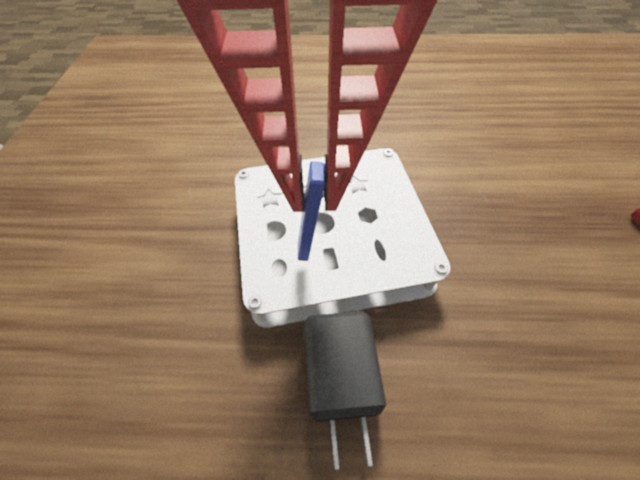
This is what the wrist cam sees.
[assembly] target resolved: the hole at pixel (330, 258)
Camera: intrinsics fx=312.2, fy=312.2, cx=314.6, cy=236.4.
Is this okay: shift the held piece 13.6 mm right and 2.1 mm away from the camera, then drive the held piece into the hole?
Not yet. Swing the held piece's rear end 9° left and 6° towards the camera, pivoting on its lower end. Twist it 9° counterclockwise, as seen from its rear end. Then make that move, and guide it straight in.

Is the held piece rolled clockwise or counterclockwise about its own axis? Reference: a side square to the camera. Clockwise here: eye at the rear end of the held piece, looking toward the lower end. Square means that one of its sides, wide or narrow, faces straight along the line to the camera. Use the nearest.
counterclockwise

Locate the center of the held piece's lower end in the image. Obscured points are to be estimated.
[302, 251]

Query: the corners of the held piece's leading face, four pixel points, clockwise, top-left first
[298, 242], [306, 243], [307, 261], [298, 260]

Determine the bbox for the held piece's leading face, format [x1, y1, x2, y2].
[298, 242, 307, 261]

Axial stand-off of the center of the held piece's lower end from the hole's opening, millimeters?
11.2 mm

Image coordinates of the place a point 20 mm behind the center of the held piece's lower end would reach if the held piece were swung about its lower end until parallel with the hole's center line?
[300, 227]

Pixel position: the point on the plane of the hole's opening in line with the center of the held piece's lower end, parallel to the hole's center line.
[303, 262]
